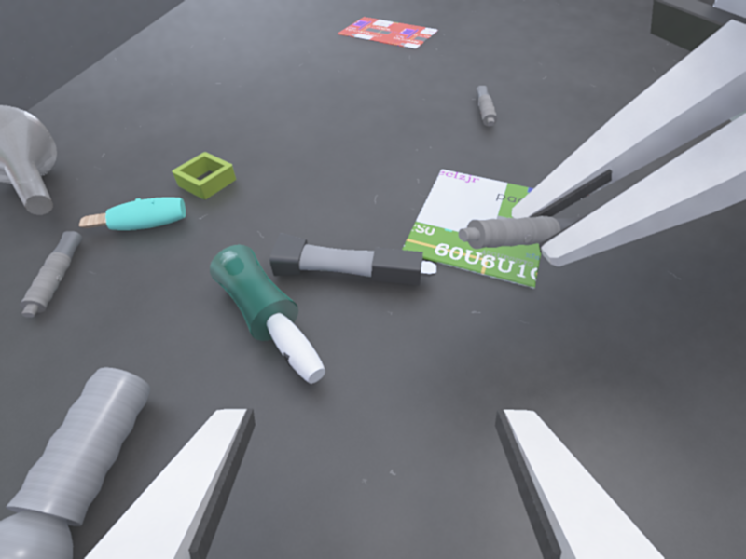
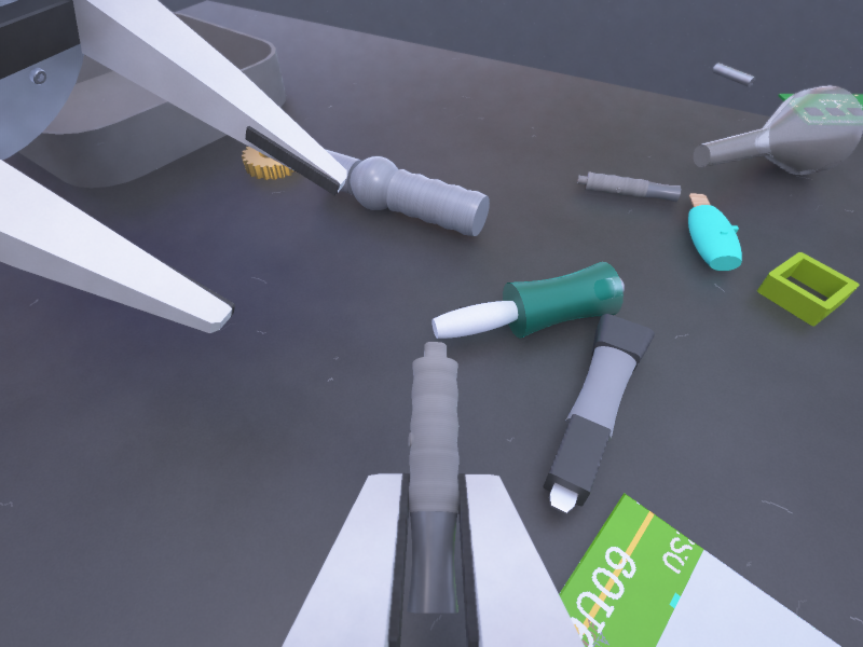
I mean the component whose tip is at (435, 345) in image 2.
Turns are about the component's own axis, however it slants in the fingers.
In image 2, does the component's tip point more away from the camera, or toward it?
Away
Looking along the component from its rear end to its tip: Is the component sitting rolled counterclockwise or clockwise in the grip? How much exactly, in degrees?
12.3 degrees clockwise
